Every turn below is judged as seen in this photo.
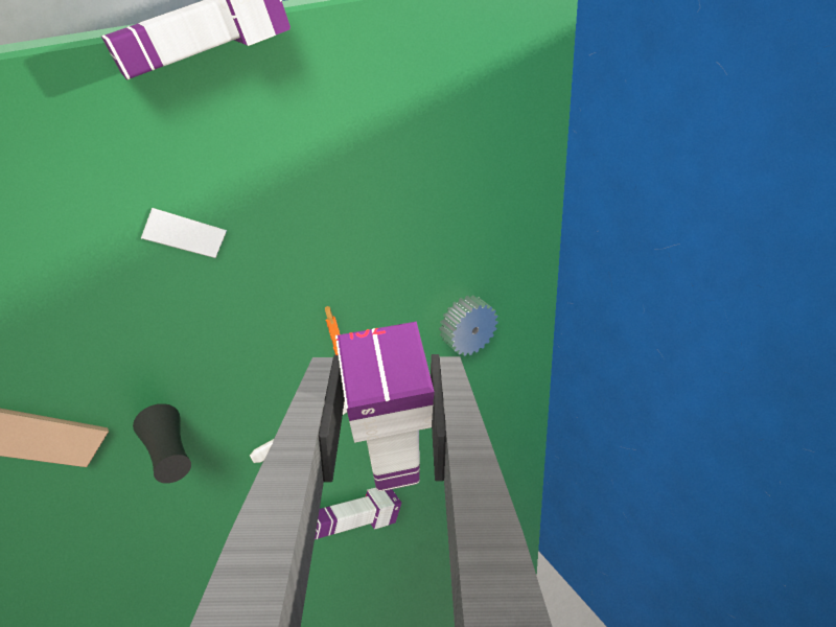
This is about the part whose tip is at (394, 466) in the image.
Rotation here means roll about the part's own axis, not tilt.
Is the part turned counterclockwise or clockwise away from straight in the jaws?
counterclockwise

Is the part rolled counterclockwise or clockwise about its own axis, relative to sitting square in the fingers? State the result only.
counterclockwise
